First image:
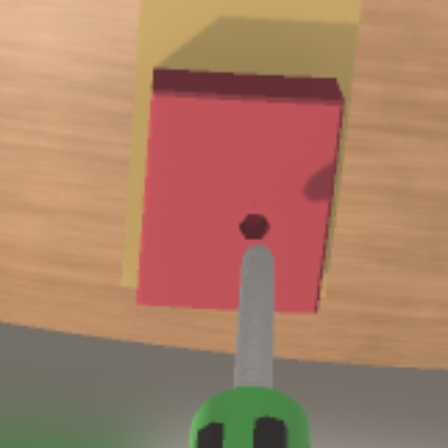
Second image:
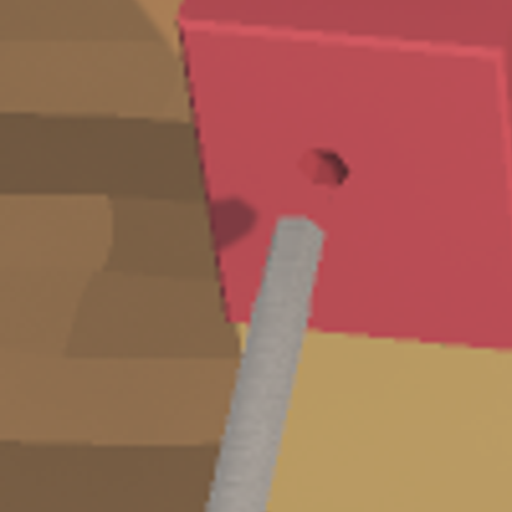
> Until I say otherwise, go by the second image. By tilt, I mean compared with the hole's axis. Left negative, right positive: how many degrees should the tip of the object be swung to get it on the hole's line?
4°

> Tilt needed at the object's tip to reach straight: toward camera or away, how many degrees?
Toward, 2°

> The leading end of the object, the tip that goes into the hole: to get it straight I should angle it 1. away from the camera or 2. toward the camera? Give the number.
2

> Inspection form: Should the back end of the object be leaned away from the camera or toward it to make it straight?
The back end should be leaned 2° away from the camera.
